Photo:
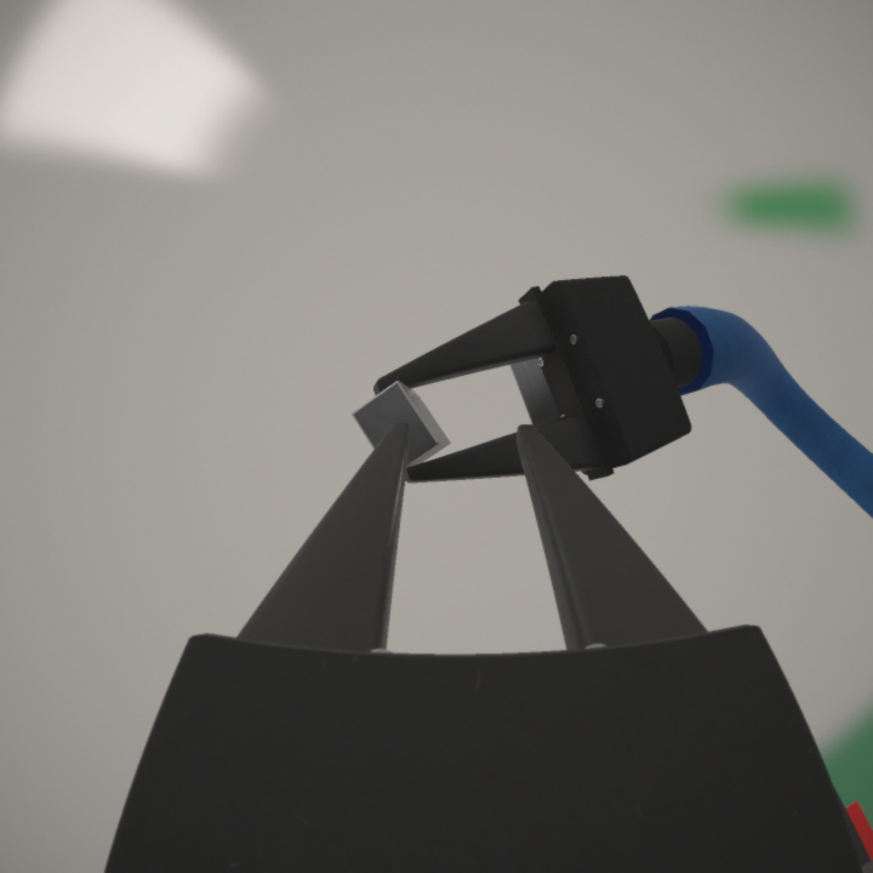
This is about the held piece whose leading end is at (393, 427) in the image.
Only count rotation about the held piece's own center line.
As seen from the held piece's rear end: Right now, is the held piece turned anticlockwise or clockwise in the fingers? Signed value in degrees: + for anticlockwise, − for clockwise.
-14
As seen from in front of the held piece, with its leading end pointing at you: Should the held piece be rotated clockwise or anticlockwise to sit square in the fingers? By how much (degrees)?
Clockwise, 14°
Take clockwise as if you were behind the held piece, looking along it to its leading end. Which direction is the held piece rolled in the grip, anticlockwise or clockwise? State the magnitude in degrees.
Clockwise, 14°
